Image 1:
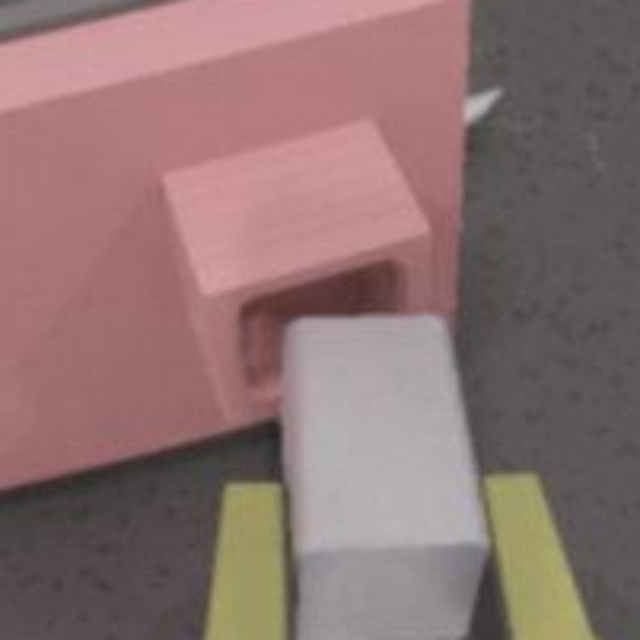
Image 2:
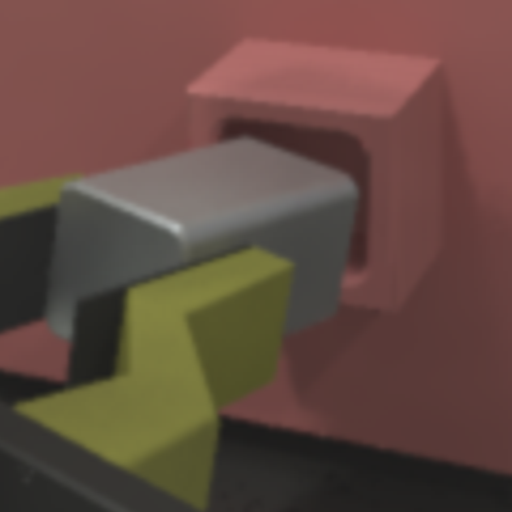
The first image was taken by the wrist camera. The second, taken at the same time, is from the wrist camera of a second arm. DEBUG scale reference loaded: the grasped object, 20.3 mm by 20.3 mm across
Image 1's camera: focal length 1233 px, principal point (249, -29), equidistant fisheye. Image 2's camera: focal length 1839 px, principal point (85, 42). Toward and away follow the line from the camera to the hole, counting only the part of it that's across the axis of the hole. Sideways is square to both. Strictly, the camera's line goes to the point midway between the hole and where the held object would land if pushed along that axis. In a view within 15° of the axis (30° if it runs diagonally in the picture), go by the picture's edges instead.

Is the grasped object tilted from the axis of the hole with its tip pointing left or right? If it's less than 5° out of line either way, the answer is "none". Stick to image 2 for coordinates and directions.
Right
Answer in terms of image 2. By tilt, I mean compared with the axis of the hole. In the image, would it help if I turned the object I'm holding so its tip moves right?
No
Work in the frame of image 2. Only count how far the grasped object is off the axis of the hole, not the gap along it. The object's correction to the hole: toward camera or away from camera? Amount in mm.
Away from camera, 2 mm.
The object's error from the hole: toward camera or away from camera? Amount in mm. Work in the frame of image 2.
Toward camera, 2 mm.
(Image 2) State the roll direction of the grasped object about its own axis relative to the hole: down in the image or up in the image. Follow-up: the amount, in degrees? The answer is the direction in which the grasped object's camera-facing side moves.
Down, 6.3°
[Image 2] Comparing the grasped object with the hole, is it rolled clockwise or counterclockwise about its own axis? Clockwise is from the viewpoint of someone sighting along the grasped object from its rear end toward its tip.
Clockwise
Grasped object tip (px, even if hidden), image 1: (363, 372)
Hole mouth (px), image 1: (323, 333)
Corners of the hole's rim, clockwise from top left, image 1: (238, 306), (400, 259), (399, 356), (252, 400)
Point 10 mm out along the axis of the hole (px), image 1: (348, 392)
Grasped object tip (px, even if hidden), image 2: (287, 226)
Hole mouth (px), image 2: (289, 201)
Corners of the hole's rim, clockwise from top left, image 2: (214, 120), (363, 139), (365, 283), (220, 259)
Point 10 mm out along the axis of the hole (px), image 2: (262, 232)
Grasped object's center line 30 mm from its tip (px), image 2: (139, 273)
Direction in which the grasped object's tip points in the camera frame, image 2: [0.67, -0.11, 0.74]
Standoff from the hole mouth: 8 mm
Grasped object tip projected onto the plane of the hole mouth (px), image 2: (308, 202)
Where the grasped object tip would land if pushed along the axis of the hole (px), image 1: (342, 326)
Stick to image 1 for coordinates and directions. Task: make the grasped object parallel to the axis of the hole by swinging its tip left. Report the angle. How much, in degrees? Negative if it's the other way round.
12.1
